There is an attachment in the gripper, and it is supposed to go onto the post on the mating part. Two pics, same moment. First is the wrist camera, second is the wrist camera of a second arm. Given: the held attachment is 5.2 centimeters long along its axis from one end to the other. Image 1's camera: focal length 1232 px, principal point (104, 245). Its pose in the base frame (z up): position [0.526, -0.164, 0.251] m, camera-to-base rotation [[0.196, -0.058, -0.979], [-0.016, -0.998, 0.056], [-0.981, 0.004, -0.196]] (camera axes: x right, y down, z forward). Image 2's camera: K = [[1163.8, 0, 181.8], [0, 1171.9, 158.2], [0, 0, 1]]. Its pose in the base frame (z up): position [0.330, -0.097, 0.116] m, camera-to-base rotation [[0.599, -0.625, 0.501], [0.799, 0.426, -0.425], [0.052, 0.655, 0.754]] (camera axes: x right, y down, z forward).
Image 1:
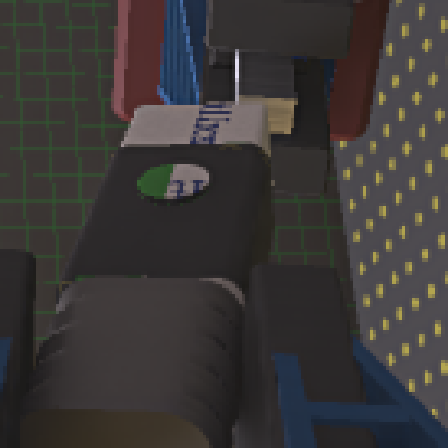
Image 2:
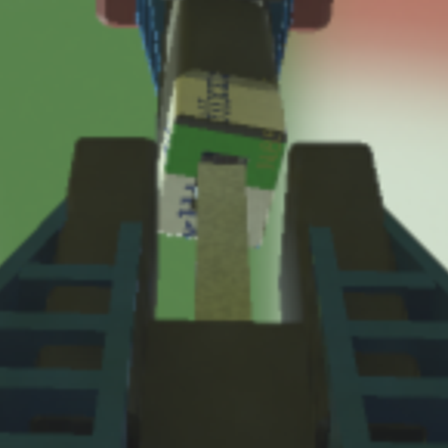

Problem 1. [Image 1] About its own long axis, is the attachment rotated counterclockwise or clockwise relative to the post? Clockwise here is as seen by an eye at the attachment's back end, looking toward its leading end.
counterclockwise
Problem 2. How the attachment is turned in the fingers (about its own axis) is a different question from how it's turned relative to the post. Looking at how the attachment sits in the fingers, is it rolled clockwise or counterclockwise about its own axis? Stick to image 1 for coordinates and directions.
counterclockwise
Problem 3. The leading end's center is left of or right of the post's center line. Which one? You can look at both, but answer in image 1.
left
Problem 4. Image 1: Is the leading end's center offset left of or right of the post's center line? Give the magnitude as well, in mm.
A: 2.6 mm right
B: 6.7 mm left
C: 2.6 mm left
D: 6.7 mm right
B
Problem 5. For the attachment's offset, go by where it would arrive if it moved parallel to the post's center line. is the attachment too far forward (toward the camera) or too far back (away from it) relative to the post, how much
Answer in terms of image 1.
too far forward, 0.6 mm
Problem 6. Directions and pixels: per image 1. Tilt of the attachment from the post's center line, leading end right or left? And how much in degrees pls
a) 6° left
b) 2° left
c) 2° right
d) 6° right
d
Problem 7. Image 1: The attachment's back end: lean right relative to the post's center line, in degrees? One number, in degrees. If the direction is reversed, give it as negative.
-6
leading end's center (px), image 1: (205, 152)
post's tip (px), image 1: (264, 114)
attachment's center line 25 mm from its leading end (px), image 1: (170, 273)
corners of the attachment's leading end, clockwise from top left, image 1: (135, 104), (268, 101), (273, 199), (146, 200)
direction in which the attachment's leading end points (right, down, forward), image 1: [0.20, -0.52, 0.83]
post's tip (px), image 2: (220, 194)
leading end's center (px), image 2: (218, 184)
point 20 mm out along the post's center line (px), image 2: (218, 89)
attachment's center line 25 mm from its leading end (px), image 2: (215, 87)
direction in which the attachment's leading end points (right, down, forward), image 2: [-0.01, 0.47, -0.88]
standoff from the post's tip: 11.3 mm
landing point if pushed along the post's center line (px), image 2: (219, 249)
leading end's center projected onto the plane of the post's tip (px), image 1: (208, 108)
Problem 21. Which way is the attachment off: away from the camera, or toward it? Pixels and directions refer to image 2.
away
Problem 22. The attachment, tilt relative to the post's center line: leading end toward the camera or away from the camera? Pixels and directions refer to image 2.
toward
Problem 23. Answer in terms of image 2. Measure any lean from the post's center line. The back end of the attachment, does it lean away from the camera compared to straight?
Yes
